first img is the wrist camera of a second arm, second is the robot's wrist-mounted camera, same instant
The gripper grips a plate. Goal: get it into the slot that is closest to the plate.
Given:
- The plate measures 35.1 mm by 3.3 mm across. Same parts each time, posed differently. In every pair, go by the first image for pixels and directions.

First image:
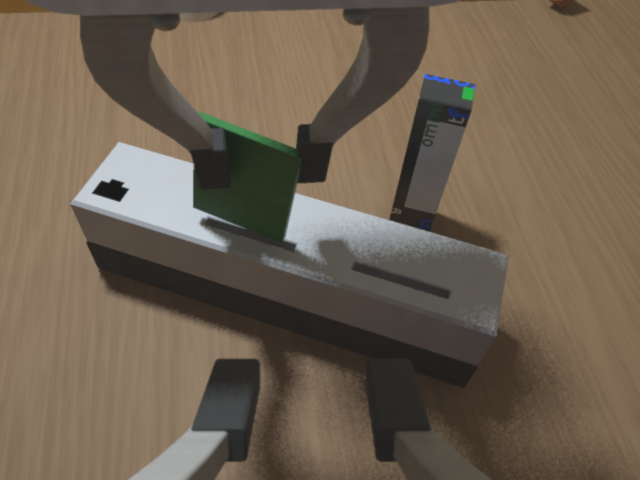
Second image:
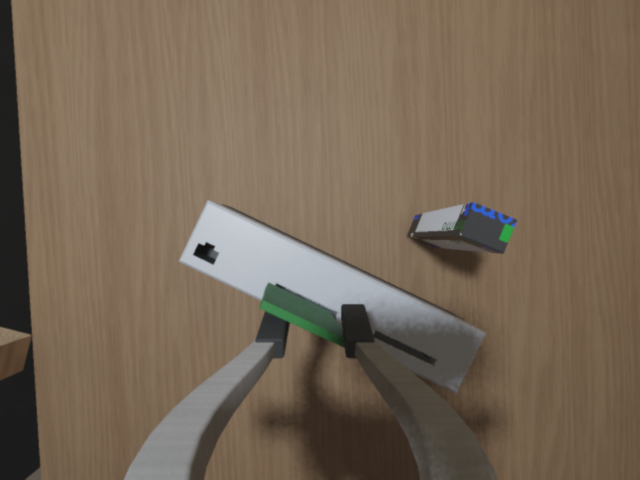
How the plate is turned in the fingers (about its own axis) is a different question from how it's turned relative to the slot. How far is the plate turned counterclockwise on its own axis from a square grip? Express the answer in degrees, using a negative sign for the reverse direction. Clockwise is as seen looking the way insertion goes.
-27

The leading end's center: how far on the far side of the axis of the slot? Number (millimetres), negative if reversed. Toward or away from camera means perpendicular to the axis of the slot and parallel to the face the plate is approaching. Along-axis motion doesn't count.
1.8

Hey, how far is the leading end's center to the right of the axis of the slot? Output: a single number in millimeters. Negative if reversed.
-3.6

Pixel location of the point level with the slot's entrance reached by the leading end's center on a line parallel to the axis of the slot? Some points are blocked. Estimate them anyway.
(239, 230)

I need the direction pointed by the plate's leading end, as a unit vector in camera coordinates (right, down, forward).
[-0.18, 0.60, 0.78]

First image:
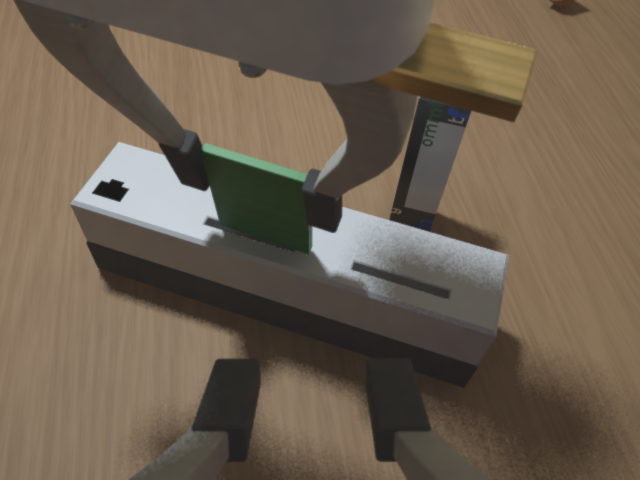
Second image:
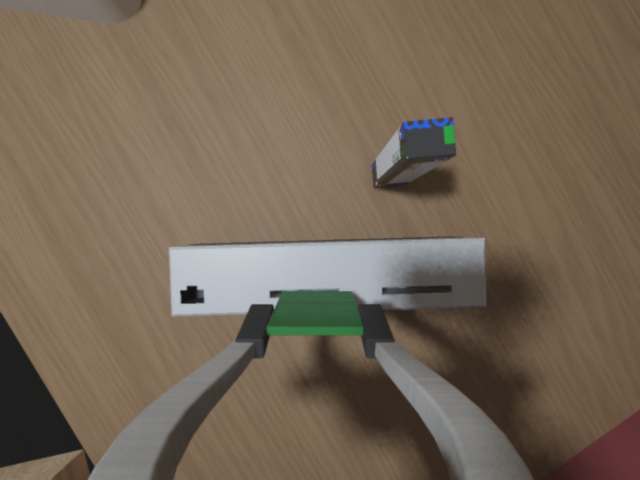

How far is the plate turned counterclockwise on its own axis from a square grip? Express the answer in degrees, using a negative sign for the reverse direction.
0

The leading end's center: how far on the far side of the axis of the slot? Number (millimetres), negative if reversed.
-2.7

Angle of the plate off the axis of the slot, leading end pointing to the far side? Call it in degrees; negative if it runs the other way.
6

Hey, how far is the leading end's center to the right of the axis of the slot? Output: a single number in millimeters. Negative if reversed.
5.7

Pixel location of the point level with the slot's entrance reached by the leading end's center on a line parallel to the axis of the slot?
(265, 238)

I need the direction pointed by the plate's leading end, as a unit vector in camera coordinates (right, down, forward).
[-0.01, 0.50, 0.86]
